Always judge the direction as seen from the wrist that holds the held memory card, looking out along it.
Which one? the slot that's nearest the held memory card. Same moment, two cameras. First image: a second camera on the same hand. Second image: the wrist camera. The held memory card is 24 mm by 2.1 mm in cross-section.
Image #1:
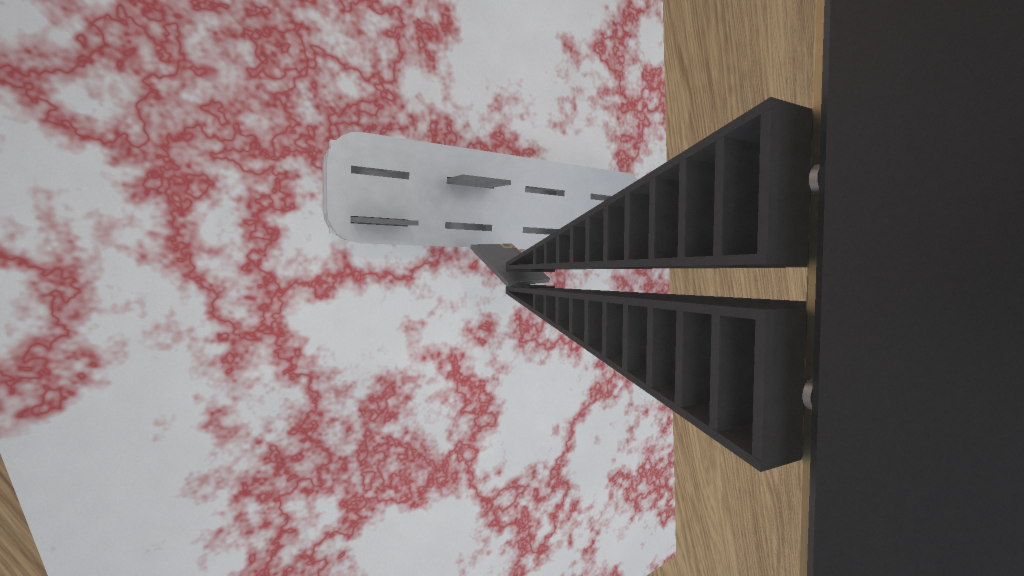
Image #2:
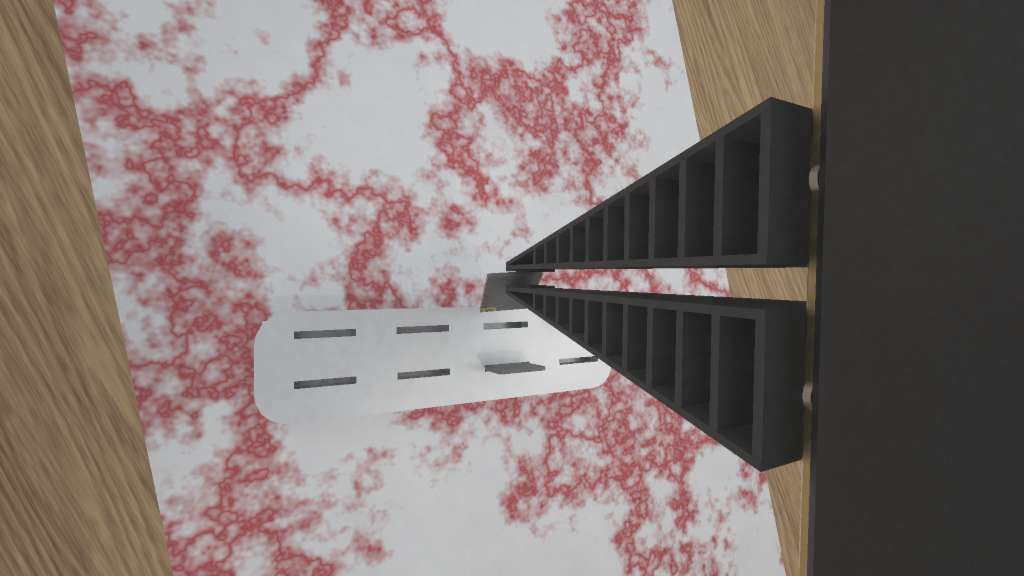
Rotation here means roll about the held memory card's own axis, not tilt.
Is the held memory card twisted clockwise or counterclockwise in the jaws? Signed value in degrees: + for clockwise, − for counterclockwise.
-4

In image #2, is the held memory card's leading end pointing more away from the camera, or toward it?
Away
